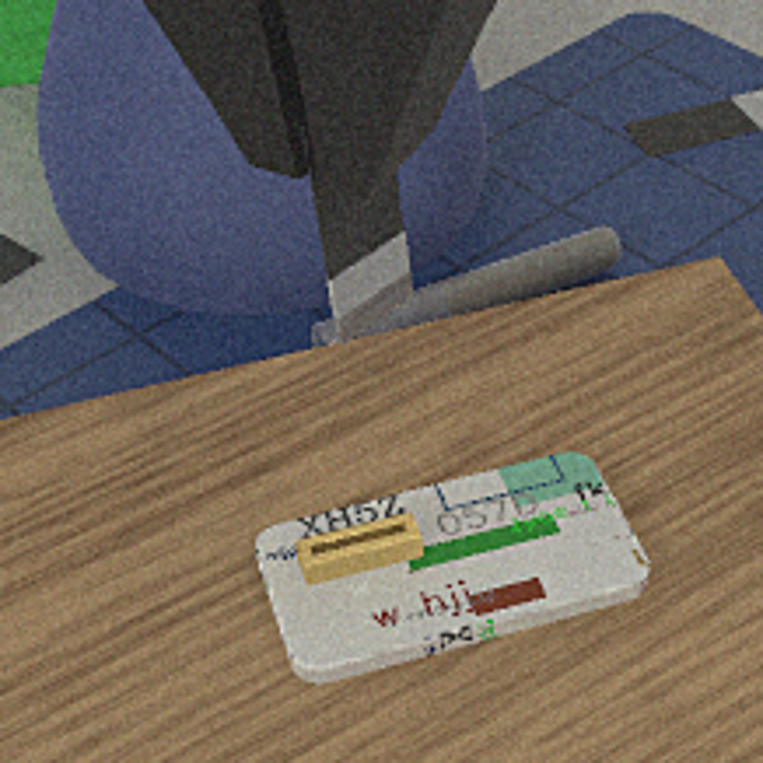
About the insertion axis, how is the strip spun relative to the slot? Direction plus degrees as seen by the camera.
CCW 33°
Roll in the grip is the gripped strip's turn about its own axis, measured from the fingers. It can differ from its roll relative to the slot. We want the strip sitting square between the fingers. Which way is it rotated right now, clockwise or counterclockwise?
Right now it's rotated clockwise, by 12°.
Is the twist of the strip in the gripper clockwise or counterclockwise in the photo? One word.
clockwise
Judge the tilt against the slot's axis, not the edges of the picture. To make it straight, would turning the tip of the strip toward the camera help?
No
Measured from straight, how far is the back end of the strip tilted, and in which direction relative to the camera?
6°, away from the camera
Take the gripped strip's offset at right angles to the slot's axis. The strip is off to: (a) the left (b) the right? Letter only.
b
